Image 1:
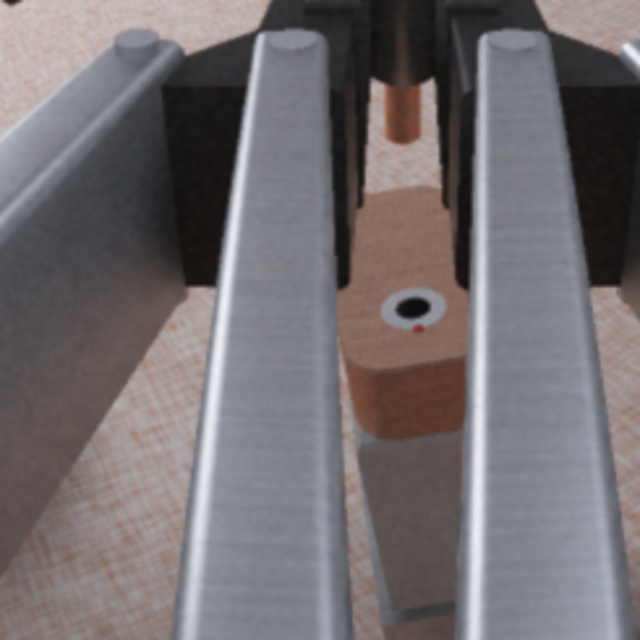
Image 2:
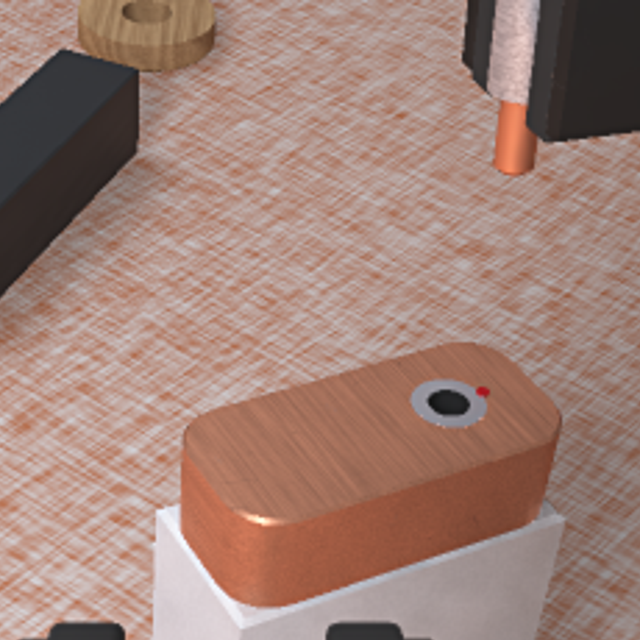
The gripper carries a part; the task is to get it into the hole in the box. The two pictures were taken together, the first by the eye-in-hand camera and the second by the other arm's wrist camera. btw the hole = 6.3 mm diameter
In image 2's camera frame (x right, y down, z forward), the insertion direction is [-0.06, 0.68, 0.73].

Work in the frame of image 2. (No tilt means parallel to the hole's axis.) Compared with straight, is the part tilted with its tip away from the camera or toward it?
It's tilted with its tip toward the camera.
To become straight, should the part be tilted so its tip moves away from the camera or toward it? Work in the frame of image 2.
It should be tilted so its tip moves away from the camera.
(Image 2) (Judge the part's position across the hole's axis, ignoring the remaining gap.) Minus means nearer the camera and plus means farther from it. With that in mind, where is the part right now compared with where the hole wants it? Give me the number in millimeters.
+4.4 mm
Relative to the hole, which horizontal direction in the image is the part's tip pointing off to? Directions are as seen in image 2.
Right
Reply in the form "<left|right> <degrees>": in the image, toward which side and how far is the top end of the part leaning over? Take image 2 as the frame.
left 4
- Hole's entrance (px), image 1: (413, 308)
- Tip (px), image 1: (402, 139)
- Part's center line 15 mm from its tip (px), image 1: (402, 47)
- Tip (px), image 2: (513, 170)
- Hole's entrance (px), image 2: (448, 403)
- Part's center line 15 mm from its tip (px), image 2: (526, 58)
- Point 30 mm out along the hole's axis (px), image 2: (481, 225)
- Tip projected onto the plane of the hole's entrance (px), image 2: (470, 388)
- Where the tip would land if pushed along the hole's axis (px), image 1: (427, 324)
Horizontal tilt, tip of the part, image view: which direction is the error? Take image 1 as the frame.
Left
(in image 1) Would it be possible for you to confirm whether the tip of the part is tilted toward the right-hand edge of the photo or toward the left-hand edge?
It is tilted toward the left-hand edge.
